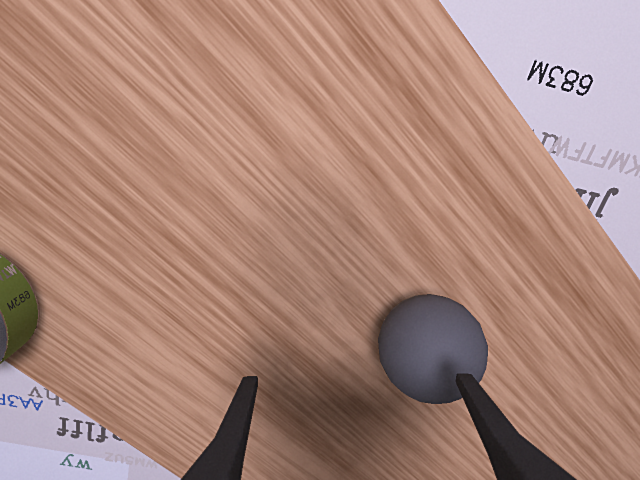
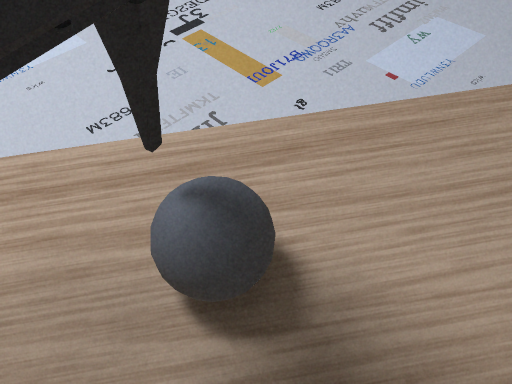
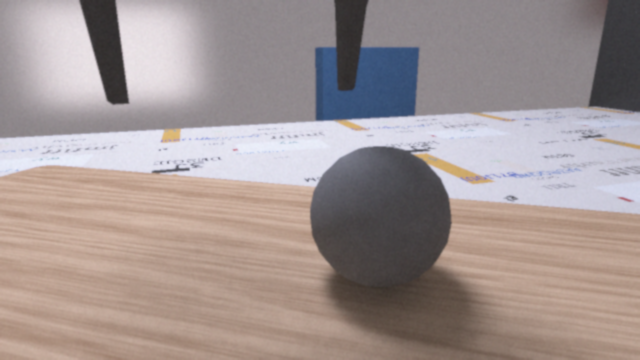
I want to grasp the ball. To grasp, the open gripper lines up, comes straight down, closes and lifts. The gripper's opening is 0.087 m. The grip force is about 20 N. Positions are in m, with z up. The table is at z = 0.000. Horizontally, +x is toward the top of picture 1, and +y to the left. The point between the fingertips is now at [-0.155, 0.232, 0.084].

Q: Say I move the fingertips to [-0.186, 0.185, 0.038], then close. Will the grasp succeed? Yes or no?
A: Yes

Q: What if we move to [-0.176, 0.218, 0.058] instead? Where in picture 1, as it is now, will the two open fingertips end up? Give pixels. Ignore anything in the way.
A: [295, 379] and [461, 377]

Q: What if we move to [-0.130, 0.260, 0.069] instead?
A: [197, 312] and [389, 310]

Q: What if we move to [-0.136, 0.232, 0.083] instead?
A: [255, 341] and [460, 339]

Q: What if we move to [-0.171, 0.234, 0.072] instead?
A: [258, 390] and [438, 387]
